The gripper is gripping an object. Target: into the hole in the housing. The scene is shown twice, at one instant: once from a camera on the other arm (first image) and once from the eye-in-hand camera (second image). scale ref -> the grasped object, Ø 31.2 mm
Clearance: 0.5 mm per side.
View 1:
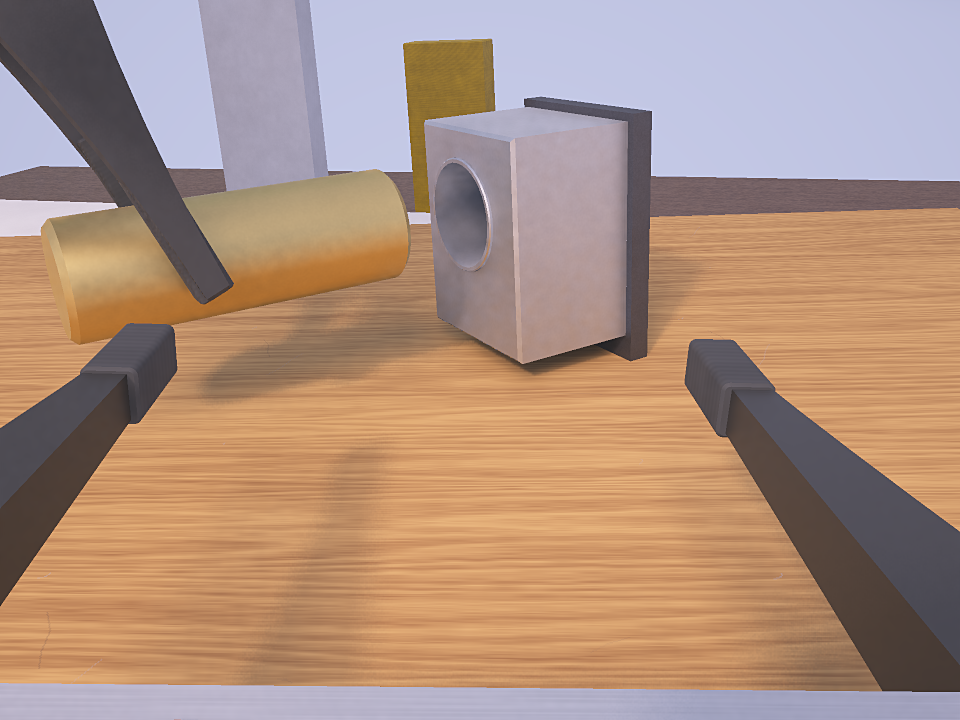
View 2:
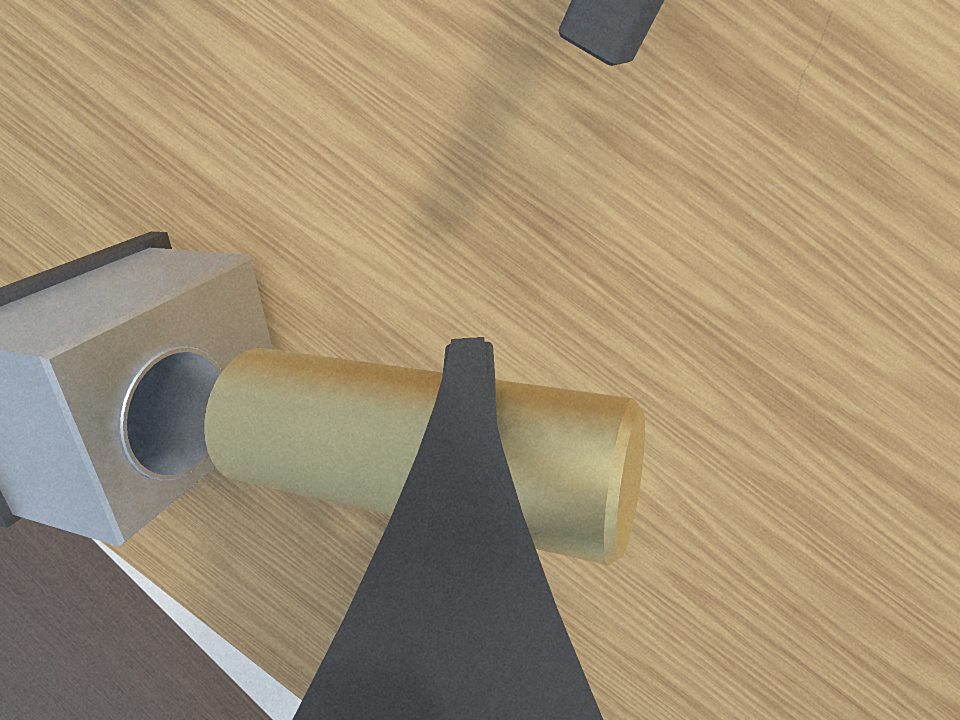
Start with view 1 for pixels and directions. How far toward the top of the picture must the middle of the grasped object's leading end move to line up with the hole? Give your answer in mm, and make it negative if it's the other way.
-1.6
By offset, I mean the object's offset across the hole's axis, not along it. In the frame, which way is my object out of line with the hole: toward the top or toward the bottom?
top
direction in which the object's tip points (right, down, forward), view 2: [-0.92, -0.12, 0.36]
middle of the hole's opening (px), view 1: (459, 215)
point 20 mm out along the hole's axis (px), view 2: (241, 425)
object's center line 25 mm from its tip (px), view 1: (306, 238)
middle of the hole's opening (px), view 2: (180, 413)
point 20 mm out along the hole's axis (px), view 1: (401, 226)
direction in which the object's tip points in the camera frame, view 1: [0.86, -0.23, 0.46]
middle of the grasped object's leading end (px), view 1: (388, 223)
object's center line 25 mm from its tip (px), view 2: (338, 429)
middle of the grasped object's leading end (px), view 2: (249, 412)
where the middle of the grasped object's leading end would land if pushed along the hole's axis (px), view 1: (470, 208)
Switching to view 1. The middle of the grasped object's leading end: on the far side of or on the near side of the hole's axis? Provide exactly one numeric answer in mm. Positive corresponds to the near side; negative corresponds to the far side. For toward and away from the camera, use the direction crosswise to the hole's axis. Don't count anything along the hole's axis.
7.6
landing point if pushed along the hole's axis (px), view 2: (162, 397)
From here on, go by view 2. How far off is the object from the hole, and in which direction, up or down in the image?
3.2 mm up
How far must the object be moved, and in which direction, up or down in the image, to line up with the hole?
3.2 mm down
